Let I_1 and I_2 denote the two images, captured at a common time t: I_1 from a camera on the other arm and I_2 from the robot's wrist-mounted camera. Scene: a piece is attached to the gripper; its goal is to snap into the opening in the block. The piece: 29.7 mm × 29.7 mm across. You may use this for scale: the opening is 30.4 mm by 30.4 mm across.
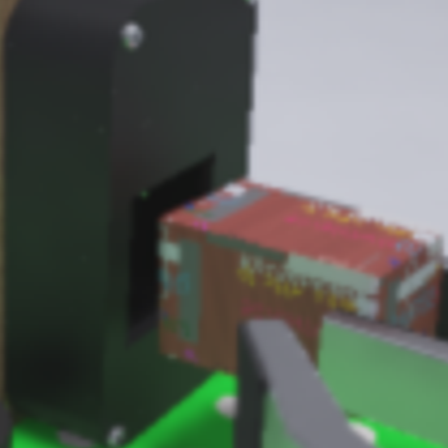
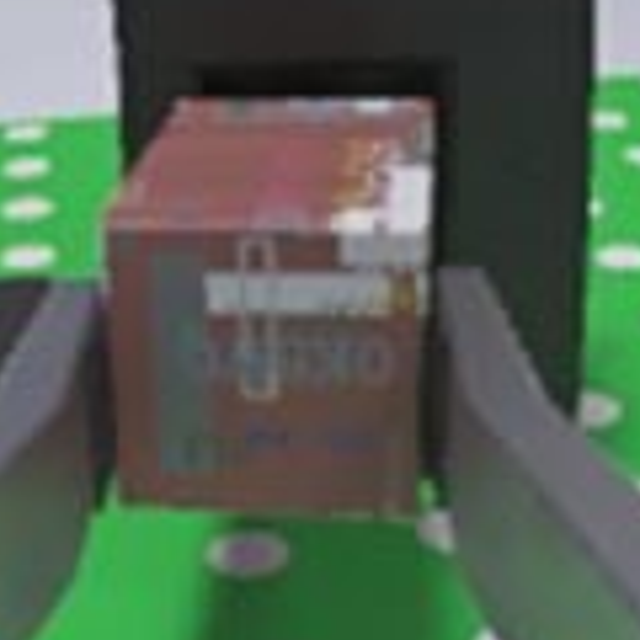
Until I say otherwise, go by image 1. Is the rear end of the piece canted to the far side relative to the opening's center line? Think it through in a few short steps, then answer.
If it were straight, the piece would be seen about 65° from end-on
It's seen about 59° from end-on
Its rear end leans 65 - 59 = 6° to the near side, so its tip points to the far side
Answer: No
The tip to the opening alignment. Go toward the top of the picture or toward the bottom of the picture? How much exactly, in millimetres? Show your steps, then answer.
Tip at (200, 263), opening at (171, 248)
Gap along the axis ≈ 8.2 mm
Pushed straight in, it lands at (167, 253)
Its miss has a component of 6.6 px toward the bottom of the picture
Scale that way ≈ 4.64 px/mm
Offset = 6.6 / 4.64 = 1.4 mm
Answer: 1.4 mm up
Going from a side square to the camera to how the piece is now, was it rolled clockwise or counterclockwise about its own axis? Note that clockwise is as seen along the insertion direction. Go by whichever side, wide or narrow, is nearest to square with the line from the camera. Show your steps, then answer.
Across its tip, its midline runs from (199, 324) to (201, 200)
Square to the camera, that would run from (182, 328) to (218, 199)
So it's rolled about 27° counterclockwise
Answer: Counterclockwise
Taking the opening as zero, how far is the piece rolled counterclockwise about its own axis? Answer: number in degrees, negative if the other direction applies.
-1
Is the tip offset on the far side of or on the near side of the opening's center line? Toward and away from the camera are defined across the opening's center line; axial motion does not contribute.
Near side
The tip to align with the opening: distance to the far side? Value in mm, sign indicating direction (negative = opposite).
1.4
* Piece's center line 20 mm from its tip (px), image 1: (281, 287)
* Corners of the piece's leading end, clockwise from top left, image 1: (160, 219), (238, 182), (235, 303), (160, 347)
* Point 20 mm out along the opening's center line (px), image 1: (254, 272)
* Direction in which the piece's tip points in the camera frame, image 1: [-0.69, -0.26, 0.67]
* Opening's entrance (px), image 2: (323, 190)
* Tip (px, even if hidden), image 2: (308, 217)
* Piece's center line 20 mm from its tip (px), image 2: (293, 272)
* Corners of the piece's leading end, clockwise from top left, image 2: (189, 104), (425, 105), (423, 328), (198, 323)
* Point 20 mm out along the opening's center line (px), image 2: (325, 248)
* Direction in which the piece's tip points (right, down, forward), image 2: [0.18, -0.33, 0.93]
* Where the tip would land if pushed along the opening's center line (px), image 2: (308, 195)
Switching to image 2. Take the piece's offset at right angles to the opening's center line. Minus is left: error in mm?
-1.9 mm
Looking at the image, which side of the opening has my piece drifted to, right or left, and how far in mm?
Left, 1.9 mm
